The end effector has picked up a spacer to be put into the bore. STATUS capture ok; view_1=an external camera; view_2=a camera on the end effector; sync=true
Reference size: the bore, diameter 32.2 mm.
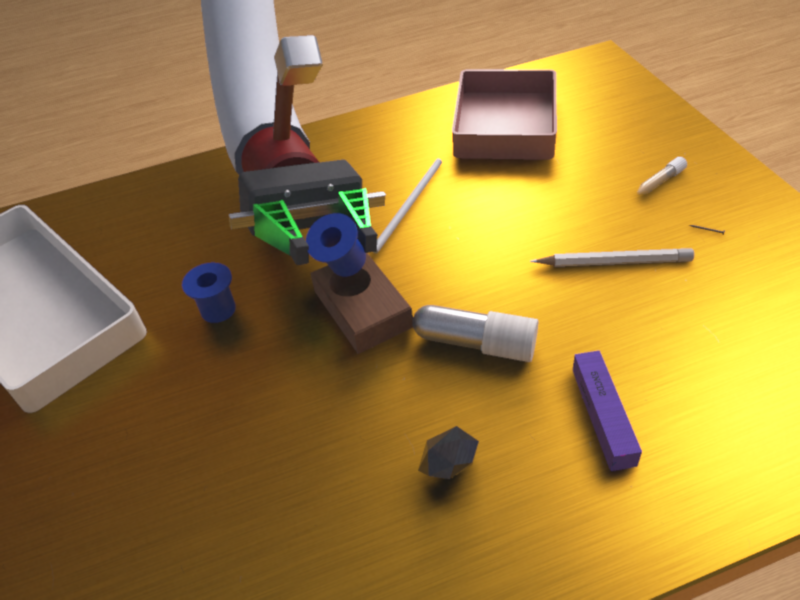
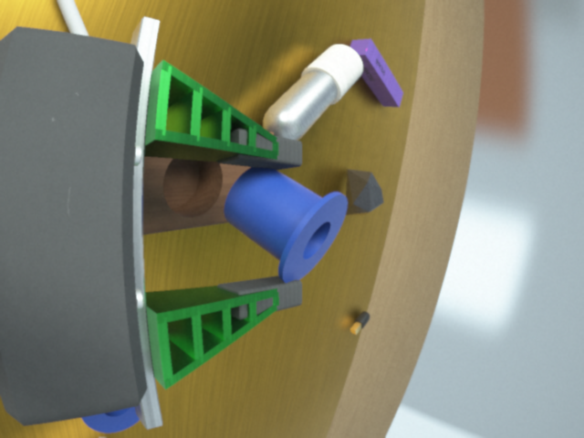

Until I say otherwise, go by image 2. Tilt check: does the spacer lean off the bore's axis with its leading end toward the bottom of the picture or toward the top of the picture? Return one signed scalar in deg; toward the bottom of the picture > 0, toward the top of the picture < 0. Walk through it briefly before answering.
Leading end at (250, 195)
30 mm back along its center line: (309, 235)
If it were straight, that would be at (309, 210)
The difference has a component of 24.4 px toward the bottom of the picture
At about 2.86 px/mm, that's 24.4 / 2.86 = 8.5 mm
Its back end leans asin(8.5 / 30) = 16° that way, so its leading end points toward the top of the picture
Final answer: -16
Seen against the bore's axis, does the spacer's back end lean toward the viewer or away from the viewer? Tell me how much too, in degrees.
14 deg away
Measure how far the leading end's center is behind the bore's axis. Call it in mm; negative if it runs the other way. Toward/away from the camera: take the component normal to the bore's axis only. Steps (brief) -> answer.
Image 2: leading end at (250, 195), bore at (194, 182)
Image 1: leading end at (348, 259), bore at (350, 281)
Let g be the gap along the axis, d the offset away from image 2's camera, and s the offset downward in image 2
s ≈ -1.0 mm
In image 2 it looks 22.6 mm out along the axis: 0.55 g + 0.84 d = 22.6
In image 1 it looks 16.0 mm out along the axis: 0.71 g - 0.7 d - 0.06 s = 16.0
Solving: g = 29.8 mm, d = 7.4 mm
Final answer: 7.4
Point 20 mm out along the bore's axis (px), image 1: (346, 262)
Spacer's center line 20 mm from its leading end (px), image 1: (338, 246)
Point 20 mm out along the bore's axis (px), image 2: (220, 189)
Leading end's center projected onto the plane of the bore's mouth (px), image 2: (207, 184)
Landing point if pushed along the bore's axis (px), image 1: (353, 287)
